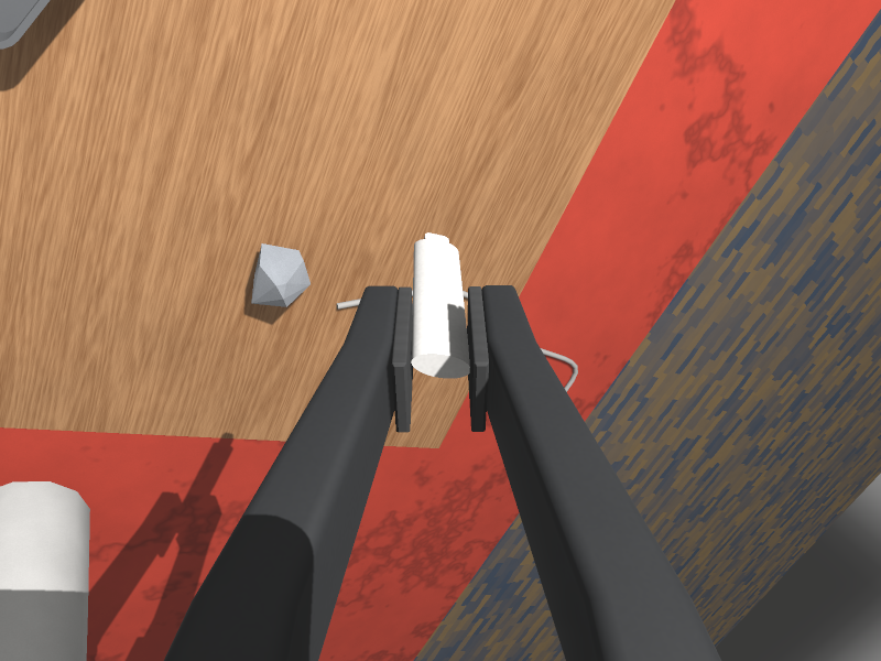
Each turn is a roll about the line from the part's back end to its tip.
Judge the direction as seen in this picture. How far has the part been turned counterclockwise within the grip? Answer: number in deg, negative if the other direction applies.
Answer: -14.1
